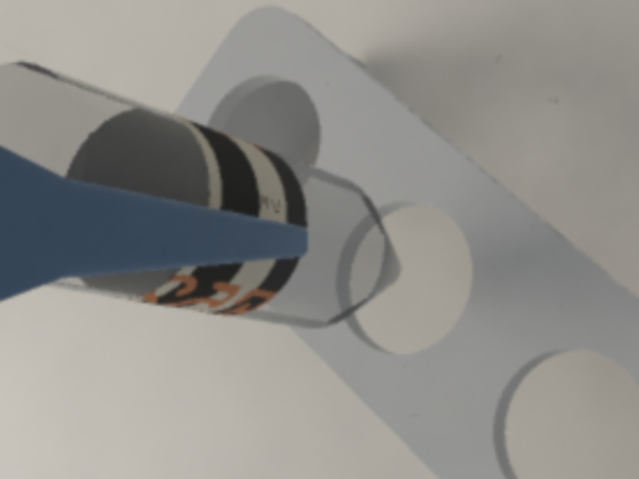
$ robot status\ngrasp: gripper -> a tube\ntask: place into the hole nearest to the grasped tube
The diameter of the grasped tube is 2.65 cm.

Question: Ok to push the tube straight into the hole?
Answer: Yes. It's lined up and straight, so guide it straight in.
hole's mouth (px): [402, 276]
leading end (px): [385, 269]
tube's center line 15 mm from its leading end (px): [343, 258]
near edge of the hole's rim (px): [469, 294]
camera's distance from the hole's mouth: 24.4 cm
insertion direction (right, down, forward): [0.45, 0.14, 0.88]
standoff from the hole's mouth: 7 mm
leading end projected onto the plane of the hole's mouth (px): [405, 274]
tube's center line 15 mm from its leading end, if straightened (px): [343, 258]
